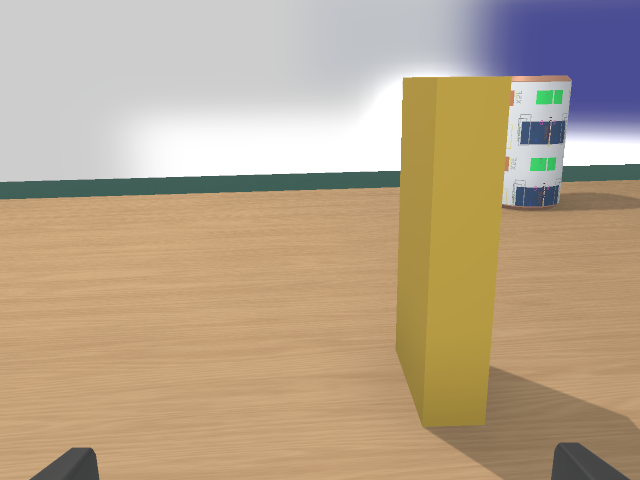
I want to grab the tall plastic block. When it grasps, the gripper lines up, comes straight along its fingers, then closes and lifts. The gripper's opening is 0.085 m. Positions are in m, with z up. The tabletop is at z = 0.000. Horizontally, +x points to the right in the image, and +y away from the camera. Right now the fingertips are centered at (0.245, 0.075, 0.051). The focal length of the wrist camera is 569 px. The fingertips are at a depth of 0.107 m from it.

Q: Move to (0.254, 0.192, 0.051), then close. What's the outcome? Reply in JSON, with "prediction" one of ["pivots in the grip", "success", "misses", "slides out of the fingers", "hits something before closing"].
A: {"prediction": "hits something before closing"}

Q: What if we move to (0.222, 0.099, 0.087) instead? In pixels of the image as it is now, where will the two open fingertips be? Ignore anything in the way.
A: (14, 261) and (416, 256)

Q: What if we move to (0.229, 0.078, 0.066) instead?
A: (8, 404) and (467, 399)

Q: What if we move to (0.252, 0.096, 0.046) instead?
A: (166, 436) and (544, 432)
